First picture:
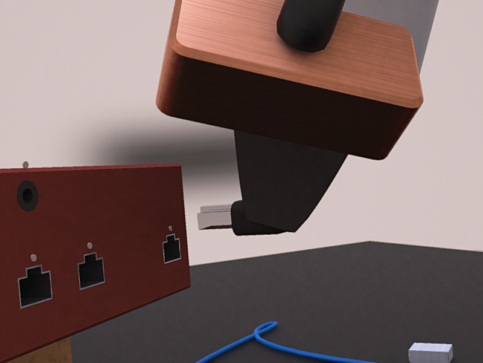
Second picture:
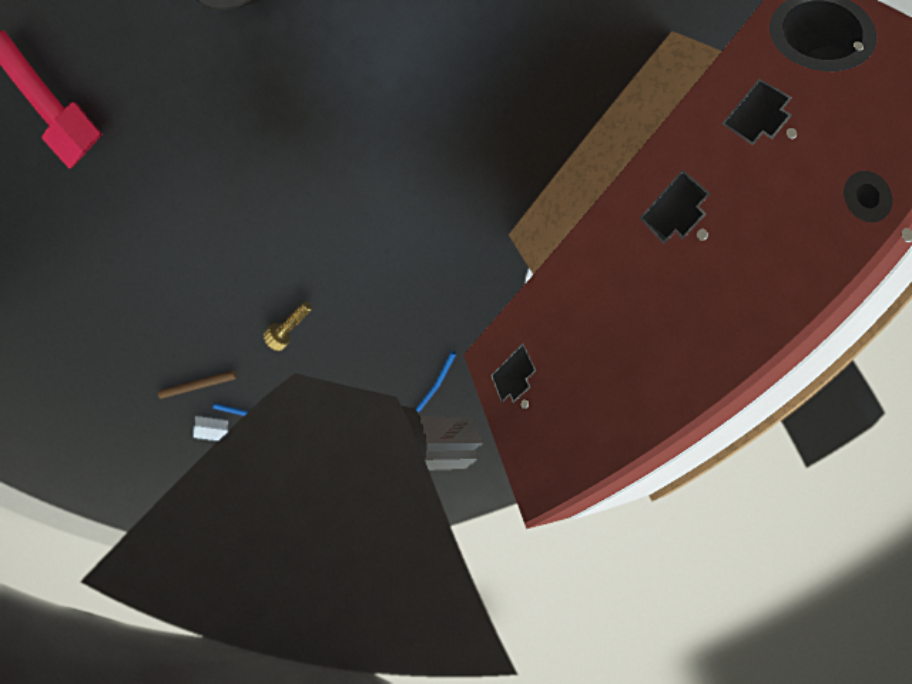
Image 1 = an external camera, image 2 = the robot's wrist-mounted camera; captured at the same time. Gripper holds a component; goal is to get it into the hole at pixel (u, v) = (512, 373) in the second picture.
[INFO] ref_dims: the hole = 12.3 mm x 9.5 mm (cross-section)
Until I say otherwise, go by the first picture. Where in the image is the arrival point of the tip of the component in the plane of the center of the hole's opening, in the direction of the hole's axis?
(188, 220)
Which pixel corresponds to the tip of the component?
(203, 219)
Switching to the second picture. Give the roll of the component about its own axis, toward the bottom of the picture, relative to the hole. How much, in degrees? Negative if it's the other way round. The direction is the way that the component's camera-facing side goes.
-2
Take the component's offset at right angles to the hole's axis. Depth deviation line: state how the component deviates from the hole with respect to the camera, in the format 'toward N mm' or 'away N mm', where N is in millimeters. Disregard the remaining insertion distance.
away 7.2 mm
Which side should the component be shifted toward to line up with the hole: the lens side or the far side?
the lens side
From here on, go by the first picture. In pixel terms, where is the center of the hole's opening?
(171, 250)
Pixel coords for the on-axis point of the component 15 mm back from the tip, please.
(237, 217)
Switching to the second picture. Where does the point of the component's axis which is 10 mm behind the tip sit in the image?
(429, 443)
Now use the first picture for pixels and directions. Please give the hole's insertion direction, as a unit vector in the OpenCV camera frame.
[-0.92, 0.07, 0.39]
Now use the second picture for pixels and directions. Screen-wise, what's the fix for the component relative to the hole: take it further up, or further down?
Take it further up on the screen.
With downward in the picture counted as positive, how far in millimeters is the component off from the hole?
+17.1 mm
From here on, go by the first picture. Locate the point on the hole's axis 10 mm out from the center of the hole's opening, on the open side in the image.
(194, 249)
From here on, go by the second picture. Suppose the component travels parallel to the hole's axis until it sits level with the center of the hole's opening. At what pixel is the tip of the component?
(488, 442)
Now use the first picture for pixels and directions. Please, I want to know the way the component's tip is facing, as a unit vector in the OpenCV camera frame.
[-0.92, 0.07, 0.39]
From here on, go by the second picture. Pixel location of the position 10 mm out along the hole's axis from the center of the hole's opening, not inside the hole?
(479, 368)
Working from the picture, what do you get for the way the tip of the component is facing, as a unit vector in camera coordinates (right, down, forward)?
[0.81, 0.15, 0.57]
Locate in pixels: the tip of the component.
(465, 443)
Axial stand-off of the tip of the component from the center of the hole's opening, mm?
7.1 mm
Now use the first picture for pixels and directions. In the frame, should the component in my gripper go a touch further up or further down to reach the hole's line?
down
